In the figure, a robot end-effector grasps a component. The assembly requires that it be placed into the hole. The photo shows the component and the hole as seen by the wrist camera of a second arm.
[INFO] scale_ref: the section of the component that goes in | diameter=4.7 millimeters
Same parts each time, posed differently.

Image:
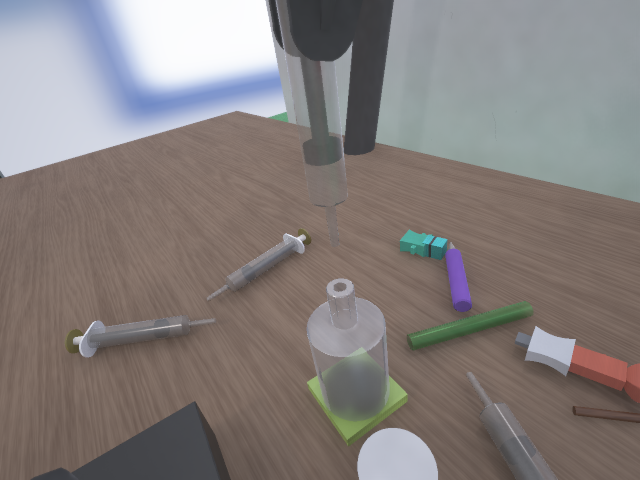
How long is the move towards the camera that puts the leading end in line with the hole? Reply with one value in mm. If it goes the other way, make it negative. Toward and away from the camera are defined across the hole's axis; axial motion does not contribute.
1.8
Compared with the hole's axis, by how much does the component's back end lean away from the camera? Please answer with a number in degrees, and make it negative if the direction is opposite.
-2
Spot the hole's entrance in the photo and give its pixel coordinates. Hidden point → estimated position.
(339, 287)
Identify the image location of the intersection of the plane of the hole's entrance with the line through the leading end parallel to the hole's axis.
(341, 284)
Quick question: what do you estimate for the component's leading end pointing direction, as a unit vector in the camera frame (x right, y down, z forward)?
[0.13, 0.81, 0.57]
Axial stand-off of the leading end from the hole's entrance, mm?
23.2 mm

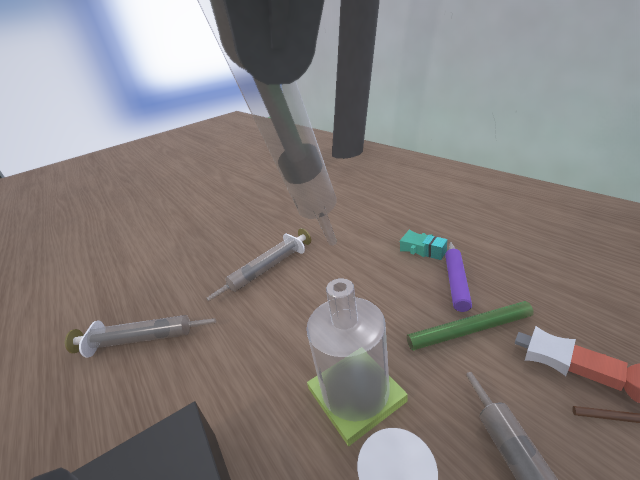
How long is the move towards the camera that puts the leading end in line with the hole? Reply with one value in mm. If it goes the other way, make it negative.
-0.3
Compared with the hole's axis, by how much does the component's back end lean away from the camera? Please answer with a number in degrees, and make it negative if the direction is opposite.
-15
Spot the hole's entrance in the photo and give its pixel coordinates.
(339, 287)
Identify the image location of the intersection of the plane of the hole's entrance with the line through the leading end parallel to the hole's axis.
(339, 287)
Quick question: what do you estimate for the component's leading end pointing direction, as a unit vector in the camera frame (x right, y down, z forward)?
[0.28, 0.62, 0.73]
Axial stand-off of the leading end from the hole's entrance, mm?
26.0 mm

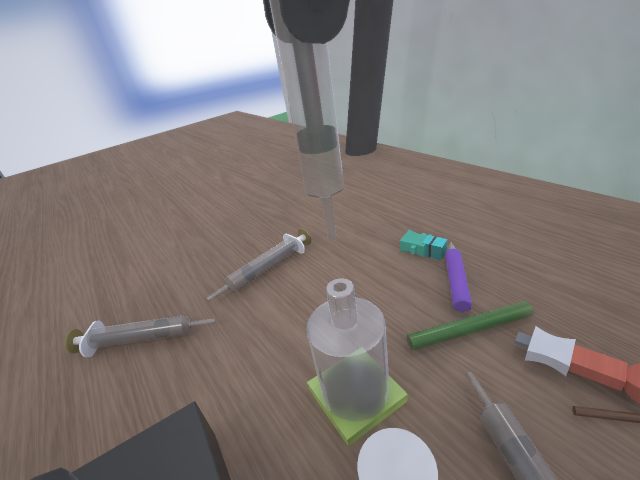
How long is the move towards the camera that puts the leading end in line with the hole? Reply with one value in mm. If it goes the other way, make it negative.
0.0
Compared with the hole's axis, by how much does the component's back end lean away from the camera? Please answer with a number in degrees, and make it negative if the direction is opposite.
0
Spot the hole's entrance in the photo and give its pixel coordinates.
(339, 287)
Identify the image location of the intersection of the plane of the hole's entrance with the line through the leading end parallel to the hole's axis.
(339, 287)
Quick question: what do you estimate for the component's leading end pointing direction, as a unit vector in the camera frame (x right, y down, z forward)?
[0.15, 0.83, 0.54]
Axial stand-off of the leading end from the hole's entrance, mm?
27.7 mm

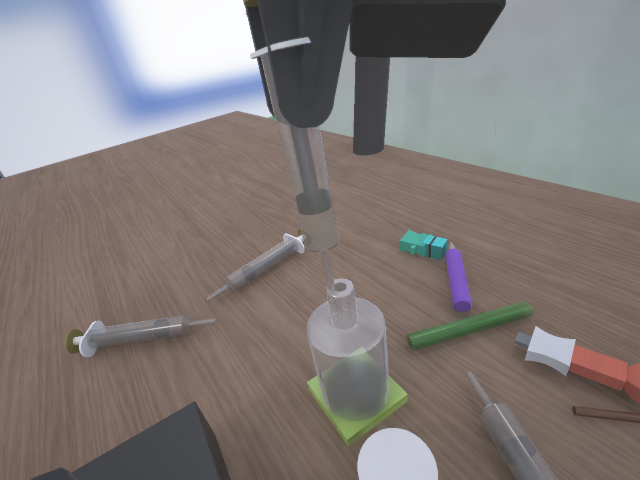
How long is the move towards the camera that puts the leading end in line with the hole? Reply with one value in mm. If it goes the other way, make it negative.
-1.1
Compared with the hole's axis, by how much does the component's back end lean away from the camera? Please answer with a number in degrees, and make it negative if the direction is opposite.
7
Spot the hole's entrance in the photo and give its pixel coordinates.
(339, 287)
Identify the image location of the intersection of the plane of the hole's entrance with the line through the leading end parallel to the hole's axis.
(331, 289)
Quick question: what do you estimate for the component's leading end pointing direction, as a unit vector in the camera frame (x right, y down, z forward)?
[0.18, 0.88, 0.44]
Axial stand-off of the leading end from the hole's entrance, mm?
1.6 mm

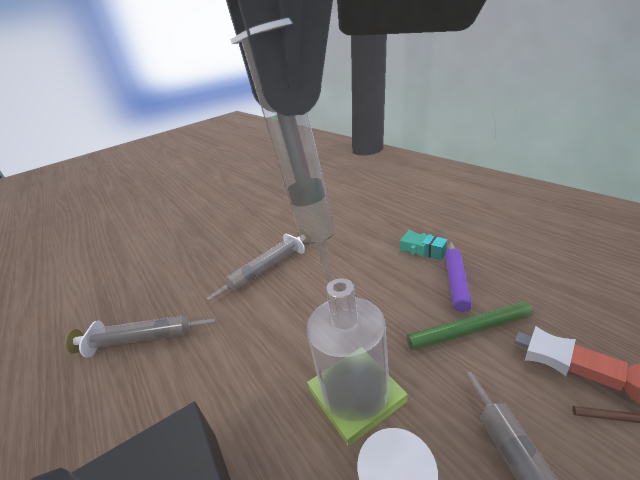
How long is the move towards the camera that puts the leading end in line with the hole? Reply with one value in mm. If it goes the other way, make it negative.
-1.3
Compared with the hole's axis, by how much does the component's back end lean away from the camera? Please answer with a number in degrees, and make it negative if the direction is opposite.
4
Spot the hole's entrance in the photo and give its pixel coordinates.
(339, 287)
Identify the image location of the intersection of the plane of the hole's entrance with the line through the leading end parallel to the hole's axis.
(331, 290)
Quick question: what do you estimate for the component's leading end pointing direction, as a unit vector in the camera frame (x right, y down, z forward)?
[0.23, 0.85, 0.47]
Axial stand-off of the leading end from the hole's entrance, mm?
7.3 mm

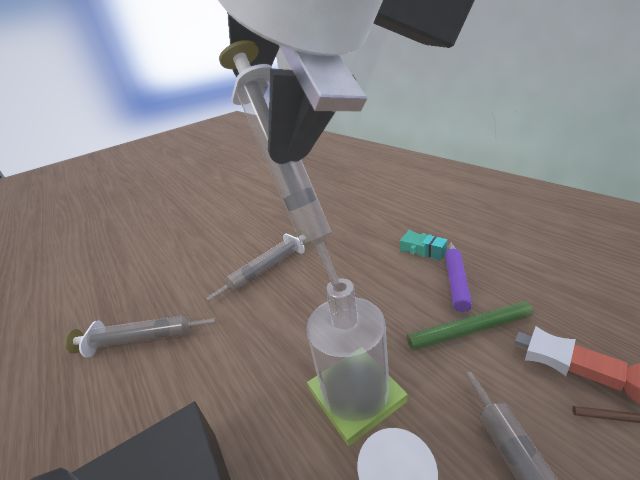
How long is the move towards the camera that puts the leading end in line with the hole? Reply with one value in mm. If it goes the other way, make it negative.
-0.2
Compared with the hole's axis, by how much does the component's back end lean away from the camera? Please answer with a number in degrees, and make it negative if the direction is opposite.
30
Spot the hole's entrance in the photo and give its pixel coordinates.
(339, 287)
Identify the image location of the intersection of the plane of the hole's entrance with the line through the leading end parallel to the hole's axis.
(336, 287)
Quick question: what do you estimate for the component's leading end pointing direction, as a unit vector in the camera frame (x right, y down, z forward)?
[0.39, 0.92, 0.04]
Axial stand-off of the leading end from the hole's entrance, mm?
2.1 mm

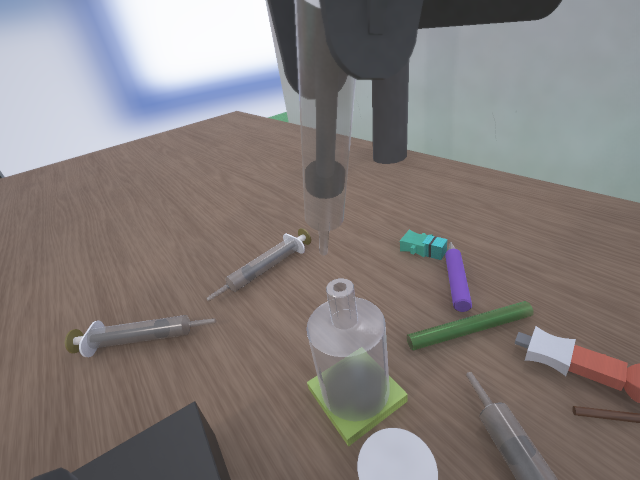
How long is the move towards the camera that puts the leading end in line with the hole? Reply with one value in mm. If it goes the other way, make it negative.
2.2
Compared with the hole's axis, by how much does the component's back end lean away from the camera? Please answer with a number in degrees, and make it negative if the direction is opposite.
-19
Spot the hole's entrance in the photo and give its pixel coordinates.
(339, 287)
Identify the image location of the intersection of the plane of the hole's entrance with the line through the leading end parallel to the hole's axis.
(329, 285)
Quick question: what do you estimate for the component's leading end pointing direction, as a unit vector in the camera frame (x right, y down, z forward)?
[0.00, 0.62, 0.78]
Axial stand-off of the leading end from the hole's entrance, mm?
19.9 mm
